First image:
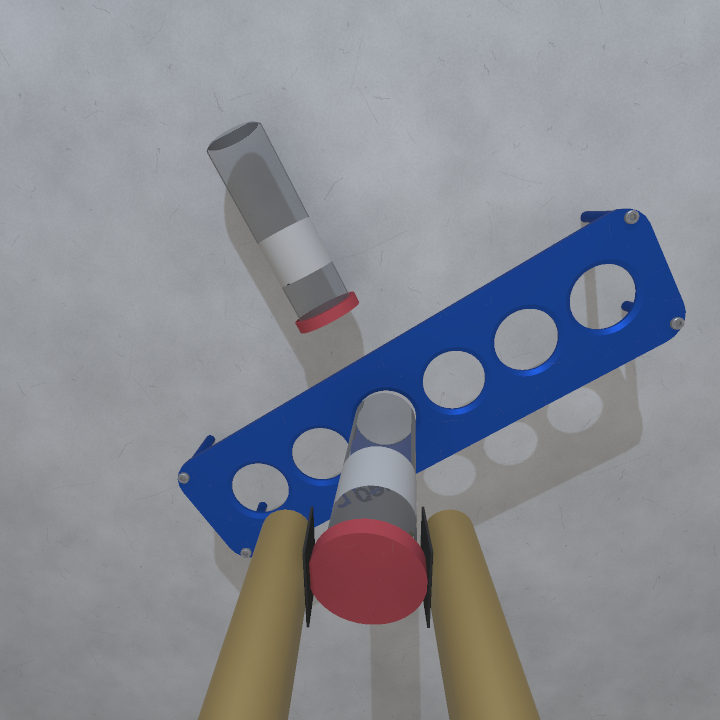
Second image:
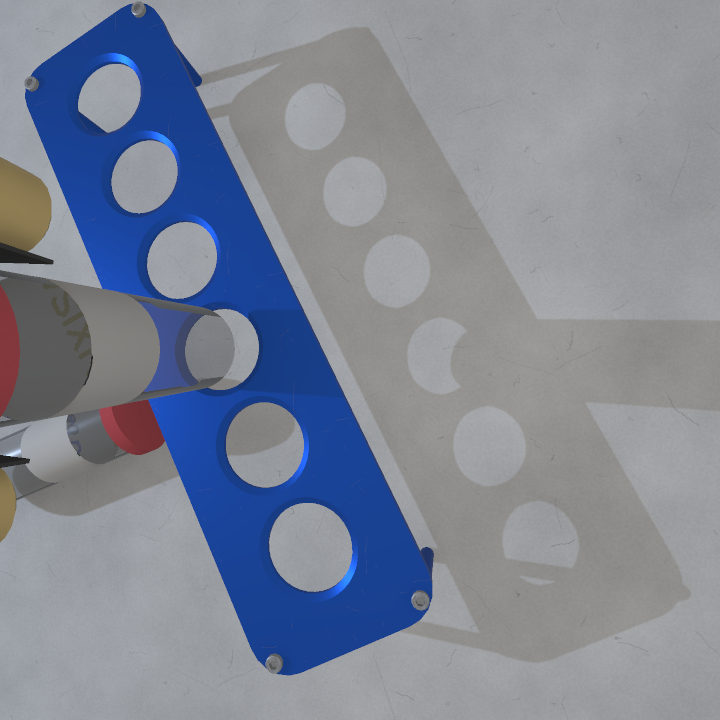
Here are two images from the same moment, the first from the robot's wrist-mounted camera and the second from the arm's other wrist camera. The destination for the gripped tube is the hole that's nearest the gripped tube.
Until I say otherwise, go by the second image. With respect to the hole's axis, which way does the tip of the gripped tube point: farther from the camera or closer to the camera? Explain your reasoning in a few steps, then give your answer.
If it were straight, the gripped tube would be seen about 31° from end-on
It's seen about 27° from end-on
Its rear end leans 31 - 27 = 4° closer to the camera, so its tip points farther from the camera
So: farther
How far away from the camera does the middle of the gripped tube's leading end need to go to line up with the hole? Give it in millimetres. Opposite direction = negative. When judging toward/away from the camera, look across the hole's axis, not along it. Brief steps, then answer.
The second image: tip at (196, 348), hole at (218, 348)
The first image: tip at (385, 419), hole at (385, 420)
Let g be the gap along the axis, d the offset away from the second image's camera, and s the offset downward in the second image
s ≈ 1.1 mm
In the second image it looks 6.2 mm out along the axis: 0.48 g + 0.88 d - 0.01 s = 6.2
In the first image it looks -0.4 mm out along the axis: 0.42 g - 0.89 d - 0.18 s = -0.4
Solving: g = 6.7 mm, d = 3.4 mm
So: -3.4
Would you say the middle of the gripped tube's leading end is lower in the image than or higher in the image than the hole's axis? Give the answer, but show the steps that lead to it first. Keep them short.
Tip at (196, 348), hole at (218, 348)
Gap along the axis ≈ 6.6 mm
Pushed straight in, it lands at (207, 350)
Its miss has a component of 3.3 px down in the image
Scale that way ≈ 3.12 px/mm
Offset = 3.3 / 3.12 = 1.1 mm
So: lower
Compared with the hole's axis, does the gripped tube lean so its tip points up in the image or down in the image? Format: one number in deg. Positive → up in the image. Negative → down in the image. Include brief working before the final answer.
Tip at (196, 348)
50 mm back along its center line: (77, 348)
If it were straight, that would be at (63, 324)
The difference has a component of 21.3 px down in the image
At about 5.0 px/mm, that's 21.3 / 5.0 = 4.3 mm
Its rear end leans asin(4.3 / 50) = 5° that way, so its tip points up in the image
So: 5
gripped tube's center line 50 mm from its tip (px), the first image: (376, 494)
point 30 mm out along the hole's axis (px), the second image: (160, 337)
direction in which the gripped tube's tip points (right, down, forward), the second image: [0.13, -0.03, 0.99]
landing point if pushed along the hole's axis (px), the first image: (384, 412)
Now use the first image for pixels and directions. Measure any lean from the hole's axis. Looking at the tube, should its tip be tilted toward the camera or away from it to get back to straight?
away
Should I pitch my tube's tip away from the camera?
Yes.
